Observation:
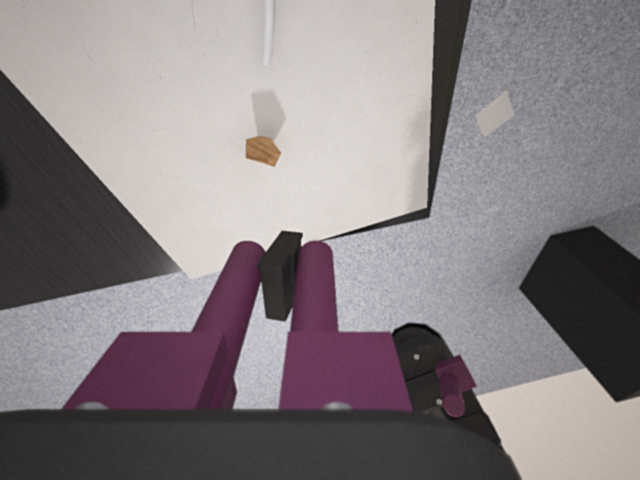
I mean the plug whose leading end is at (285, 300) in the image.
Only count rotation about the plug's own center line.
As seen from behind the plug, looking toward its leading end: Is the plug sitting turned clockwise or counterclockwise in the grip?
clockwise
